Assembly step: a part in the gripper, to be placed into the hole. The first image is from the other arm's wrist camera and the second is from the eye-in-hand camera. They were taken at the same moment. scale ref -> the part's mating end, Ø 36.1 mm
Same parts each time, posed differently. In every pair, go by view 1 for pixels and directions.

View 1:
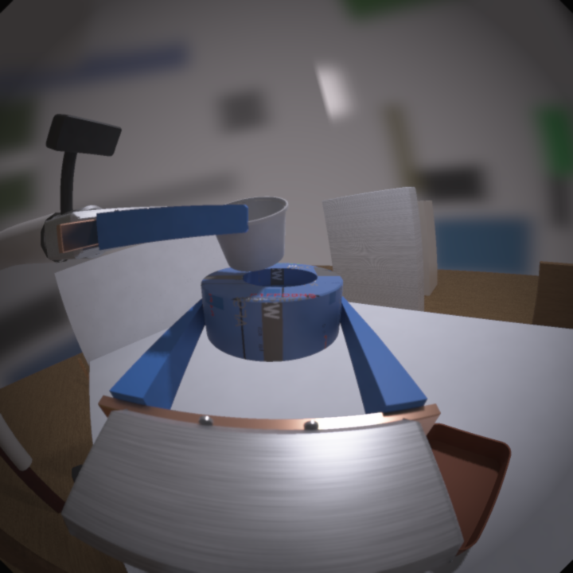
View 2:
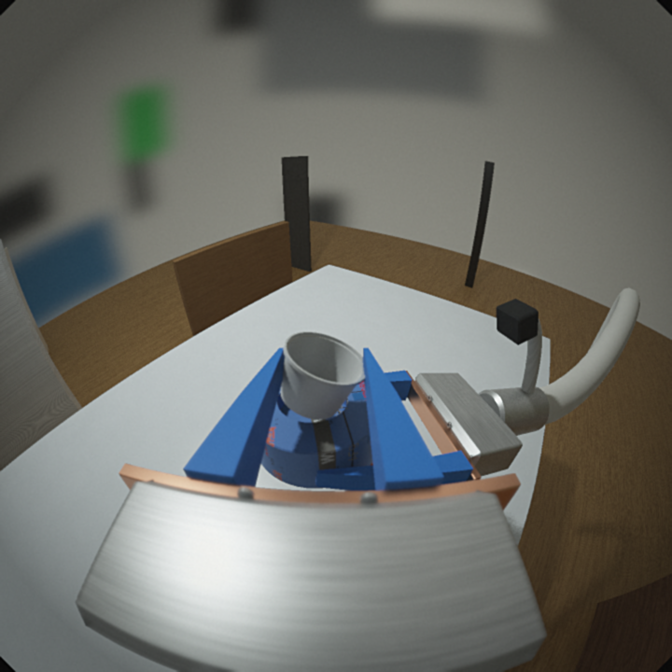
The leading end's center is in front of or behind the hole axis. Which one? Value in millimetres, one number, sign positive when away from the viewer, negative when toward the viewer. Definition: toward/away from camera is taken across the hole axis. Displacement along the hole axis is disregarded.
+3.4
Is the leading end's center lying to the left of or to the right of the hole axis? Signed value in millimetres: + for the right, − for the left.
-14.7
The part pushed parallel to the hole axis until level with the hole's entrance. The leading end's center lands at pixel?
(256, 275)

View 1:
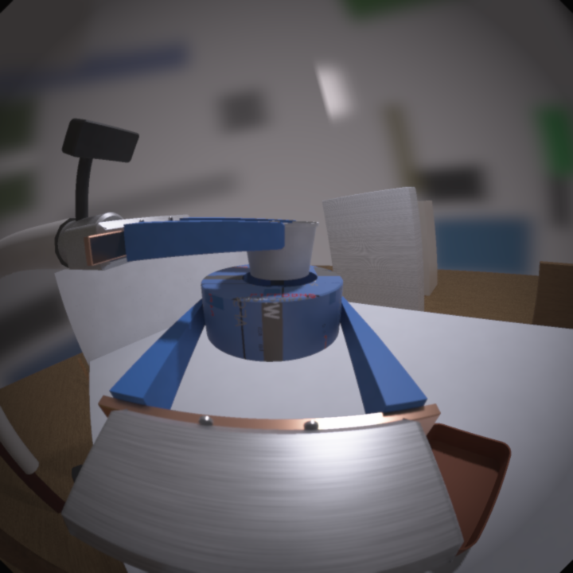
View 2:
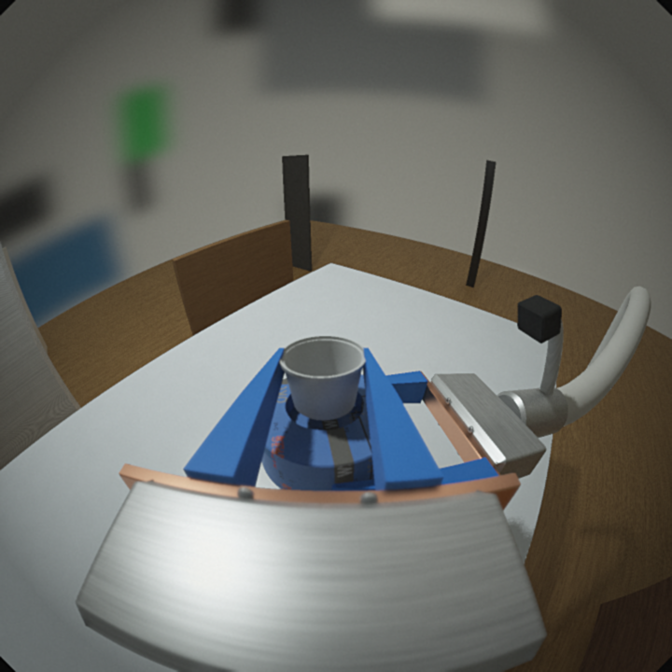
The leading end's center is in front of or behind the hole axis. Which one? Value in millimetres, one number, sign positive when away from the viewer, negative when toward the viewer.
0.0
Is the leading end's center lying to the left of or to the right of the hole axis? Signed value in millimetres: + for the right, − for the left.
0.0
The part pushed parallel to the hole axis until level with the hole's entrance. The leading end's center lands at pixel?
(279, 276)

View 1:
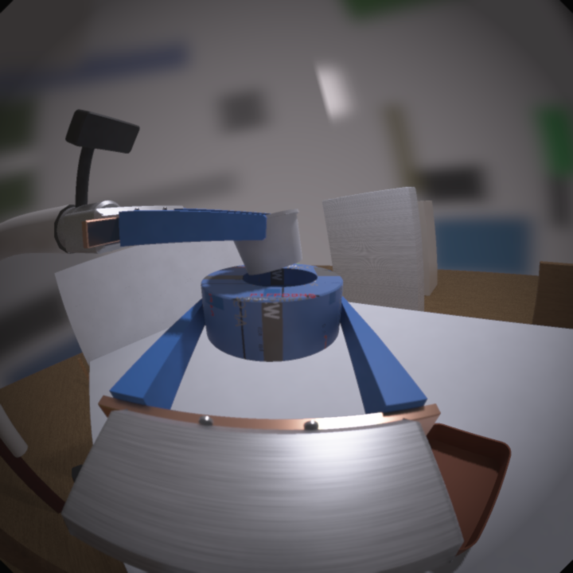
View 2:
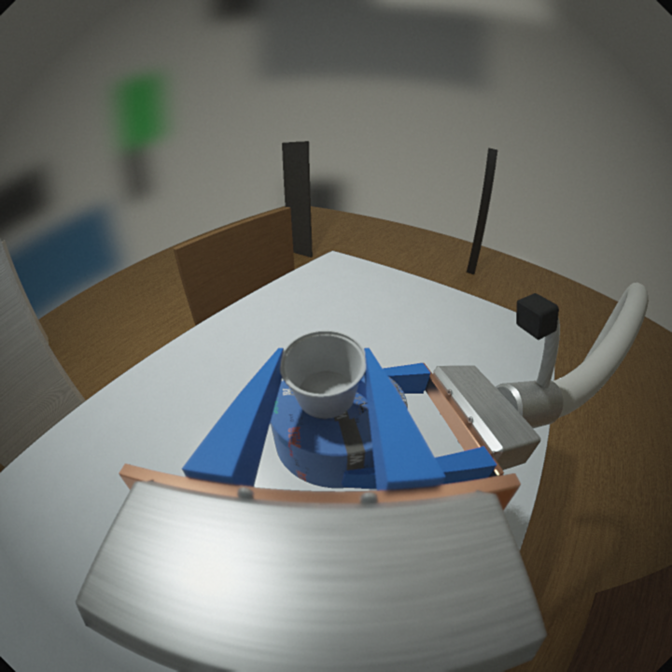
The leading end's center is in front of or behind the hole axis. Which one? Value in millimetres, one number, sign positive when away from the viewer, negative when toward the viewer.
+6.6
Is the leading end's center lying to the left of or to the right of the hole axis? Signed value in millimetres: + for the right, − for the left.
-2.7
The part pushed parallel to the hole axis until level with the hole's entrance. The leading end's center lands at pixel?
(275, 273)

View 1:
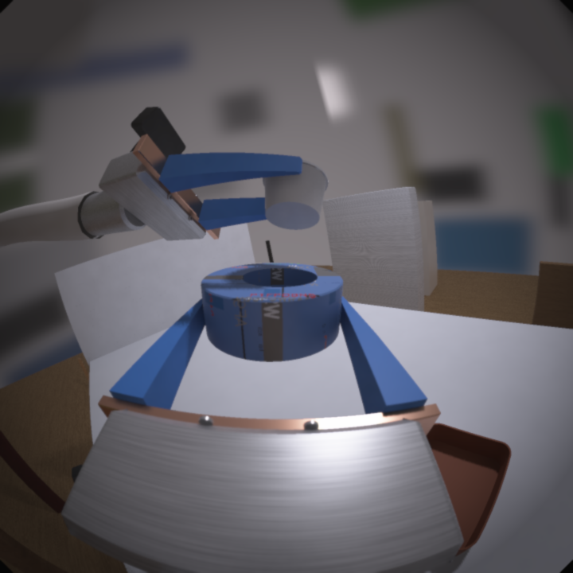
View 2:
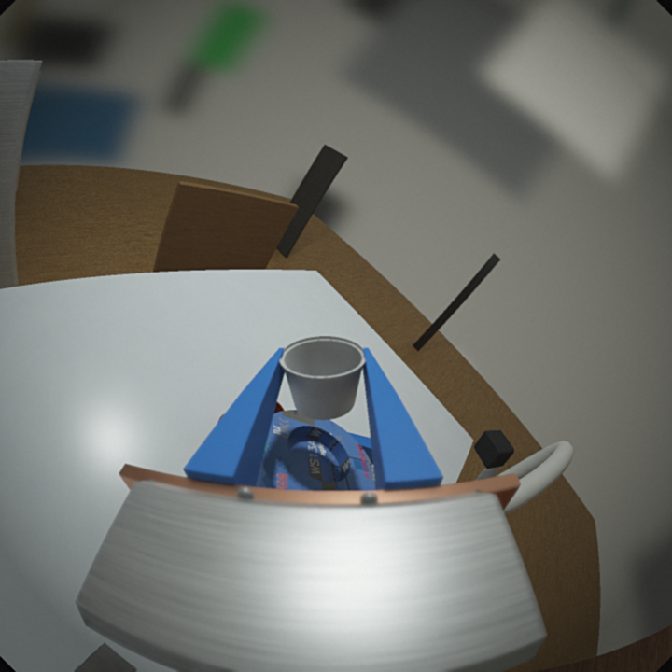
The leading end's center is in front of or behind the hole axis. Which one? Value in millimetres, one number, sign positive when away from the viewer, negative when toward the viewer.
+16.7
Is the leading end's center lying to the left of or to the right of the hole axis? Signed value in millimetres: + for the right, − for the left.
+8.2
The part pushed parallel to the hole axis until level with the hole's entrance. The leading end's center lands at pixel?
(292, 270)

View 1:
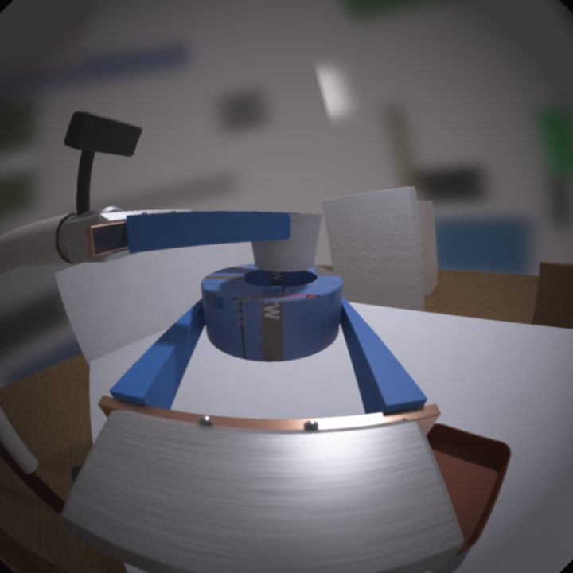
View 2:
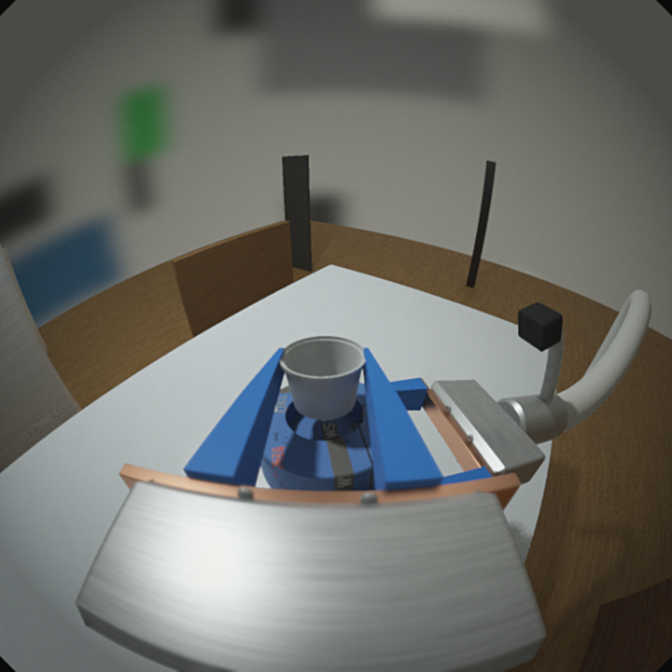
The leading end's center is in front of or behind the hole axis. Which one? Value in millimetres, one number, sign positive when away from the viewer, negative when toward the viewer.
-0.7
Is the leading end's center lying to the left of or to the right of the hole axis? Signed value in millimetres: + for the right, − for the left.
+3.1
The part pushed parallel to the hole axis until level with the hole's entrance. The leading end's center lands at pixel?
(284, 276)
